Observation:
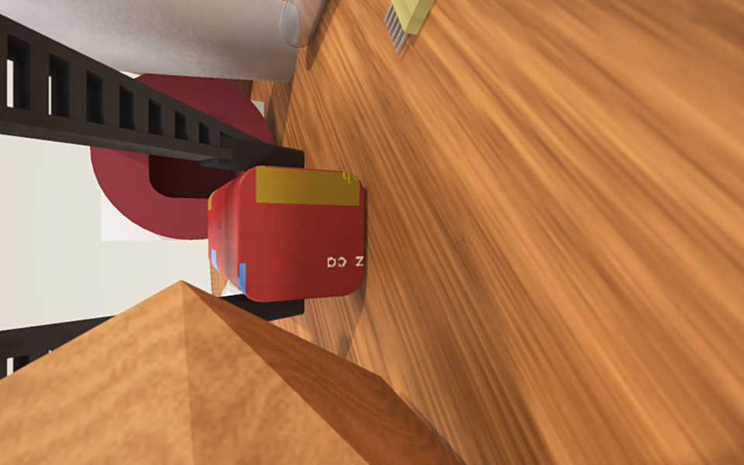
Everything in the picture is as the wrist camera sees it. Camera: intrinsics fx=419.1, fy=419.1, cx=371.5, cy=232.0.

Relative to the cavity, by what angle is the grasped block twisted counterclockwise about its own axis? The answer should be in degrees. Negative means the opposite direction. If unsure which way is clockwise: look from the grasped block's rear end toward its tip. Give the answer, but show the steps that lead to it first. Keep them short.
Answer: Across its tip, its midline runs from (250, 268) to (250, 190)
Matched to the cavity, that would run from (250, 268) to (250, 190)
So it's rolled about 0°
Answer: 0

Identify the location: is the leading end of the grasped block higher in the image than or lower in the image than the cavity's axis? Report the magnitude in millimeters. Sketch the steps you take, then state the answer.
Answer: Tip at (250, 229), cavity at (197, 155)
Gap along the axis ≈ 35.7 mm
Pushed straight in, it lands at (239, 229)
Its miss has a component of 72.3 px down in the image
Scale that way ≈ 1.88 px/mm
Offset = 72.3 / 1.88 = 38.5 mm
Answer: lower, 38.5 mm

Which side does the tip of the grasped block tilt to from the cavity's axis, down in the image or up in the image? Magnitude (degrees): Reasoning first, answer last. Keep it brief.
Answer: Tip at (250, 229)
50 mm back along its center line: (275, 231)
If it were straight, that would be at (273, 229)
The difference has a component of 2.3 px down in the image
At about 2.78 px/mm, that's 2.3 / 2.78 = 0.8 mm
Its rear end leans asin(0.8 / 50) = 1° that way, so its tip points up in the image
Answer: up, 1°
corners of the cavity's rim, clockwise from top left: (148, 106), (241, 117), (241, 200), (148, 197)
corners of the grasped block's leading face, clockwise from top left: (209, 188), (288, 192), (288, 266), (208, 269)
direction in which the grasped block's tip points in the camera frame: [-0.44, -0.02, 0.90]
